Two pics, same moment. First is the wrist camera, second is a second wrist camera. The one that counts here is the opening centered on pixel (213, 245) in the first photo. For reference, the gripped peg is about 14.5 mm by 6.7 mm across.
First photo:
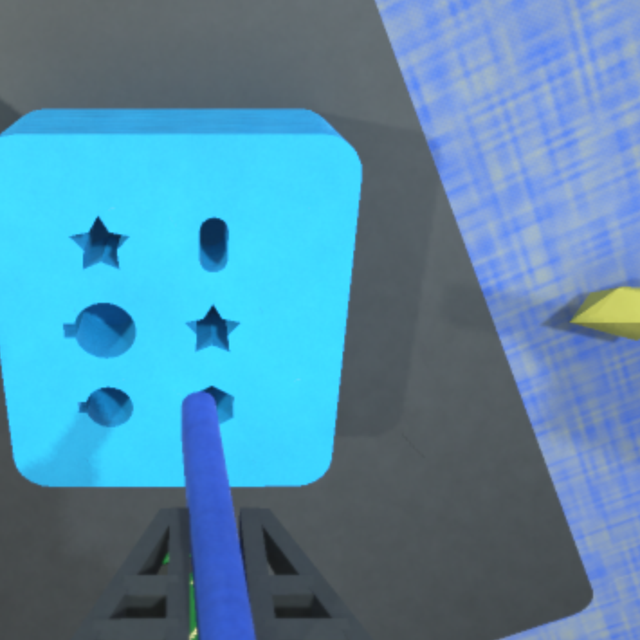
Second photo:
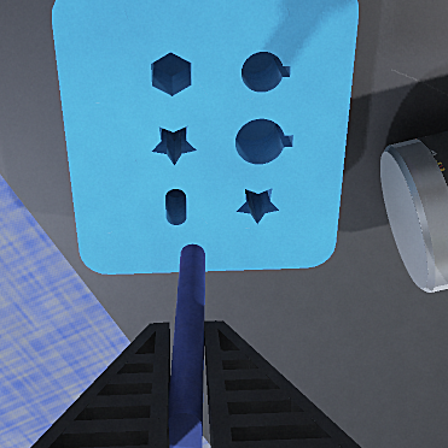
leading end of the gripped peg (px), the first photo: (198, 423)
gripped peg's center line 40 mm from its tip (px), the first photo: (218, 584)
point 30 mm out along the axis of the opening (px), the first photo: (218, 291)
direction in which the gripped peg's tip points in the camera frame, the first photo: [-0.06, -0.42, 0.90]
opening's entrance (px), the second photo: (176, 207)
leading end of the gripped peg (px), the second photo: (193, 266)
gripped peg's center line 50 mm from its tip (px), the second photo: (186, 408)
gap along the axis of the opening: 59.4 mm
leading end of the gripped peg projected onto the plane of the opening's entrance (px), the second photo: (188, 169)
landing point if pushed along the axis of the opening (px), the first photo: (195, 298)
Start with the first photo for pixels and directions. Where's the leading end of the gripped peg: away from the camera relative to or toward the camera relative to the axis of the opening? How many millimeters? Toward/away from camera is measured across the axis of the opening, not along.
away, 14.9 mm
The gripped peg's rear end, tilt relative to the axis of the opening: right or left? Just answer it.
right
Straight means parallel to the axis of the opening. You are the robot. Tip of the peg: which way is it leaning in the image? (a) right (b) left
b
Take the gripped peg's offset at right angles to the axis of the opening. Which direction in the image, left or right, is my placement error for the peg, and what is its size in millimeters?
Left, 5.8 mm
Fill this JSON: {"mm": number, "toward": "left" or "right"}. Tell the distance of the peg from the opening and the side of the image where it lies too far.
{"mm": 5.8, "toward": "left"}
